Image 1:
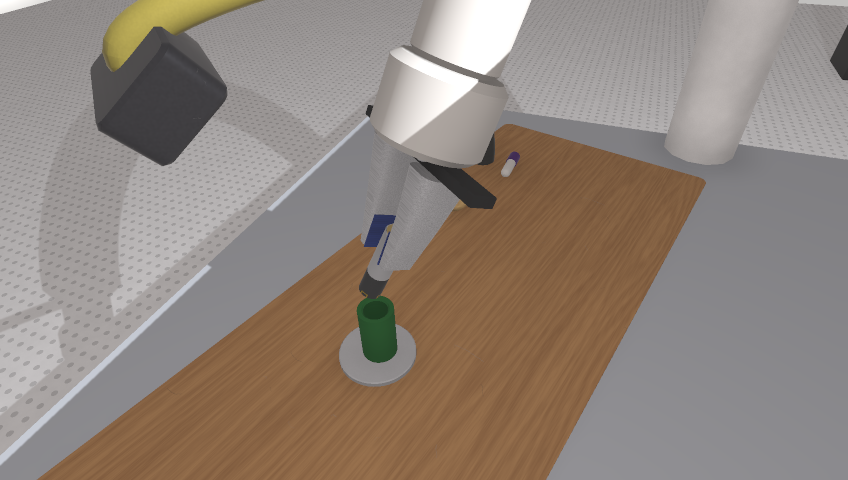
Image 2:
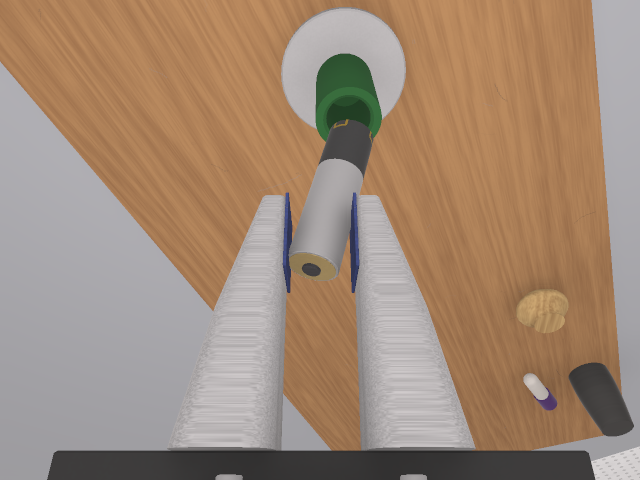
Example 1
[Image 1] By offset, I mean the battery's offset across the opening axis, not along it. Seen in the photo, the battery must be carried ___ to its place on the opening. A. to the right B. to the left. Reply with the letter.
A
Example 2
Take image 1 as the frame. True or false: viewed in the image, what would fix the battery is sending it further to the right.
True
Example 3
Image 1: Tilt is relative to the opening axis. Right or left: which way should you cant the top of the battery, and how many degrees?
Left, 22 degrees
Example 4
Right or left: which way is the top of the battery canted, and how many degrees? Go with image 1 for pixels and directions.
Right, 22 degrees
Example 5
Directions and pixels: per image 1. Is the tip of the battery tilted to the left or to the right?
The tip is tilted to the left.
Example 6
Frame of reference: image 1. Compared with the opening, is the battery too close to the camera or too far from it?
Too close
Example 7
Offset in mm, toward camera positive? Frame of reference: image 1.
0.7 mm
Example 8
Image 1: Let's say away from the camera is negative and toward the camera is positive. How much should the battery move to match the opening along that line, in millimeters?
-0.7 mm
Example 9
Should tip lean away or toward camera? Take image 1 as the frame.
toward
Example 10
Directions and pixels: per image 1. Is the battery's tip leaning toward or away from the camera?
It's leaning away from the camera.
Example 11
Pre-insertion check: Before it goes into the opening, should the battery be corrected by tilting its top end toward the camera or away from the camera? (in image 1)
Its top end should be tilted 8° away from the camera.
